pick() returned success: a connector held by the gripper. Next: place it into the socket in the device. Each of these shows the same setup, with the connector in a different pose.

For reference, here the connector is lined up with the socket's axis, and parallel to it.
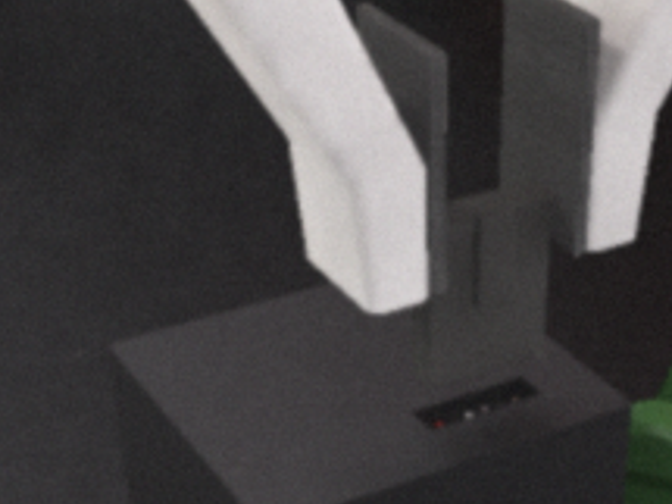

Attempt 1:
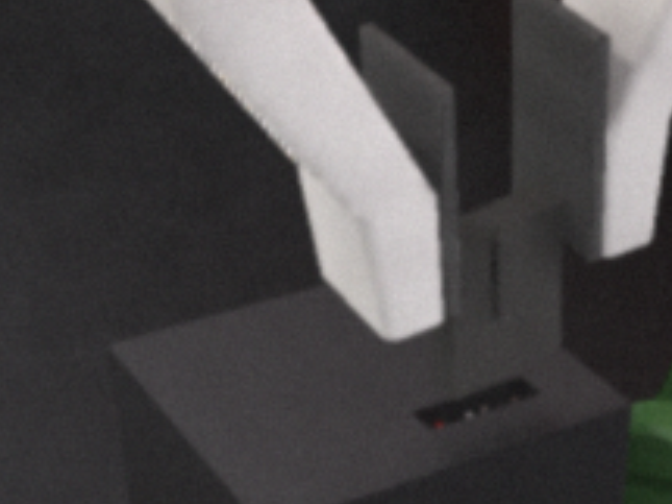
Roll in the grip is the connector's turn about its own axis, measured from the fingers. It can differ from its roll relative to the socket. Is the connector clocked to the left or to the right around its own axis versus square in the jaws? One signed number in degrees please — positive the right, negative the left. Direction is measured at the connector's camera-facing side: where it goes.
6
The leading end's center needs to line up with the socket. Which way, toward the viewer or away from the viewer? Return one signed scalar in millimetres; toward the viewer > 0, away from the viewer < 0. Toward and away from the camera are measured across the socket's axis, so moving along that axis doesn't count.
-1
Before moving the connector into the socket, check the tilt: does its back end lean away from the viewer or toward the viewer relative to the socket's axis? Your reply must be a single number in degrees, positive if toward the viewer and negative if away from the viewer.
6
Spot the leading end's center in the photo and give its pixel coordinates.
(497, 366)
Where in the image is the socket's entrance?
(477, 402)
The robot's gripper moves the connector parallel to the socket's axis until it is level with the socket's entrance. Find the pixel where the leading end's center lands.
(496, 408)

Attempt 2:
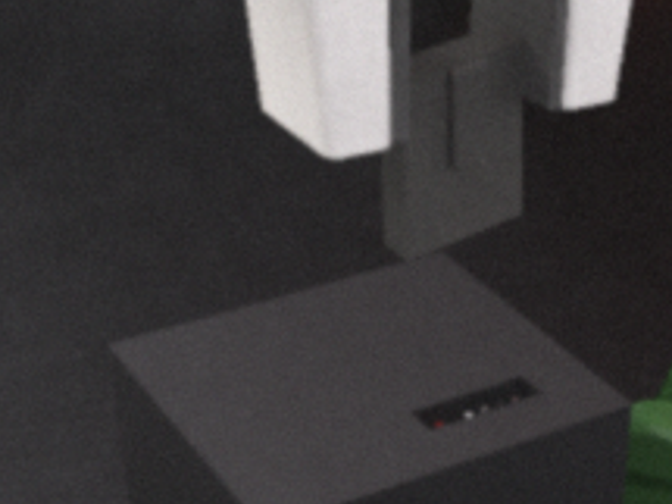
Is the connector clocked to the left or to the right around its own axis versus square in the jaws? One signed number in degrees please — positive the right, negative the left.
7
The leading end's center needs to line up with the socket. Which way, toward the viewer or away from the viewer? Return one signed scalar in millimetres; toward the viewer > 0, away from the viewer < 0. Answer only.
-3
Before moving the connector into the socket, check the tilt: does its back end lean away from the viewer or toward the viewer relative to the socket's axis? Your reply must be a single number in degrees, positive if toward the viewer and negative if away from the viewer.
3
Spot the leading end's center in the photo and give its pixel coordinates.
(454, 231)
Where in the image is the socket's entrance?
(477, 402)
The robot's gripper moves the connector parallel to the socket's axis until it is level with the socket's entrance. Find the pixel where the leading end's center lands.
(451, 414)

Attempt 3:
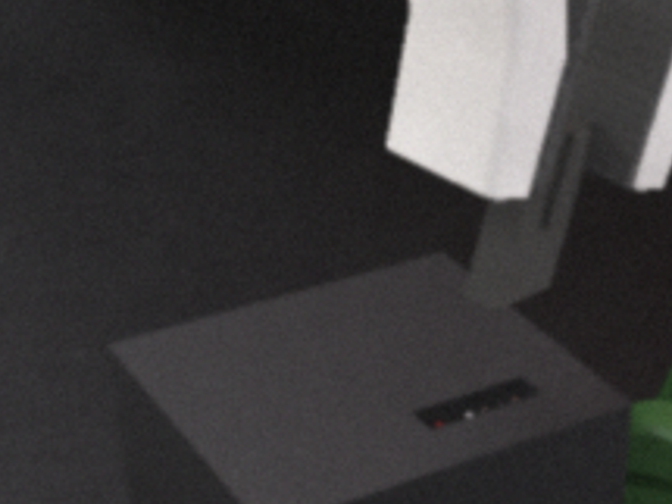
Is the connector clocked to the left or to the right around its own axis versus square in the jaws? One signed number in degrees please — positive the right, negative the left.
15
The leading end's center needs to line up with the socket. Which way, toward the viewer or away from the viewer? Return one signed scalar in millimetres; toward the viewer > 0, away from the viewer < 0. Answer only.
3
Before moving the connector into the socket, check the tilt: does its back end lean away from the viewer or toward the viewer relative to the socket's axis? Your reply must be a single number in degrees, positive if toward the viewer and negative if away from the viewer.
-11
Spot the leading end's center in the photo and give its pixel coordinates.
(506, 293)
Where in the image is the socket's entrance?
(477, 402)
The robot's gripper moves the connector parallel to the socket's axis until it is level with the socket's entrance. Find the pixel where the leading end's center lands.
(503, 390)

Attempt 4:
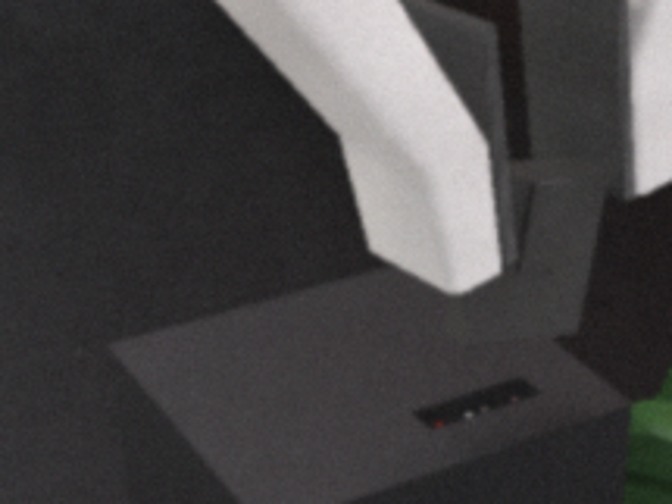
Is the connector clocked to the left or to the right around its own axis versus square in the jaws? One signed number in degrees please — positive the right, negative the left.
-15
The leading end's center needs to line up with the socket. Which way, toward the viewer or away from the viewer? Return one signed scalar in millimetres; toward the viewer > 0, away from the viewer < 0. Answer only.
3
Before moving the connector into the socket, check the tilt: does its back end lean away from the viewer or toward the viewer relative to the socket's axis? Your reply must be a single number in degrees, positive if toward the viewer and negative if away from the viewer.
-3
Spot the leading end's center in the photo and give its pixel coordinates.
(511, 332)
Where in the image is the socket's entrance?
(477, 402)
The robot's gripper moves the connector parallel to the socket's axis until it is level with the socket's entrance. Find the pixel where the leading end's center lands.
(509, 392)

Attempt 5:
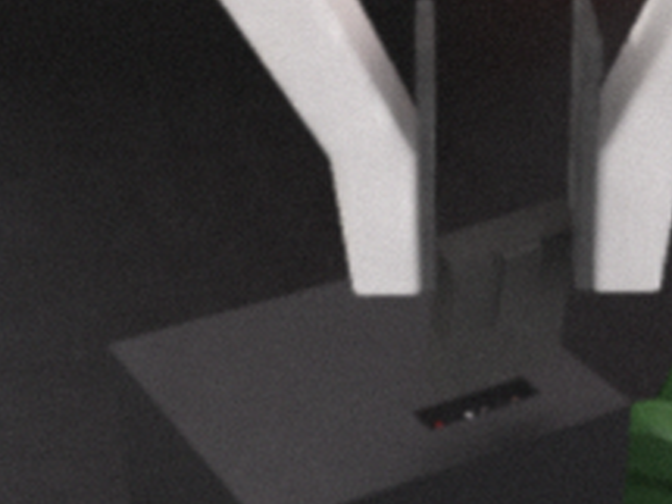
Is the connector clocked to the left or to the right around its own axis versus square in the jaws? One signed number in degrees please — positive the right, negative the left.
30
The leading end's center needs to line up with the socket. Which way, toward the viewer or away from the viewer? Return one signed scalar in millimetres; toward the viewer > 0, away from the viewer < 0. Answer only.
-1
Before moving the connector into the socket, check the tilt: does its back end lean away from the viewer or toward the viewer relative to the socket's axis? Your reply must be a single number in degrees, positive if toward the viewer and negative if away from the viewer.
12
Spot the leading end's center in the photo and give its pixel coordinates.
(490, 367)
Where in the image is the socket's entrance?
(477, 402)
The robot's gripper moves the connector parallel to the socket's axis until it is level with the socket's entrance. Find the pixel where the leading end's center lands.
(489, 406)
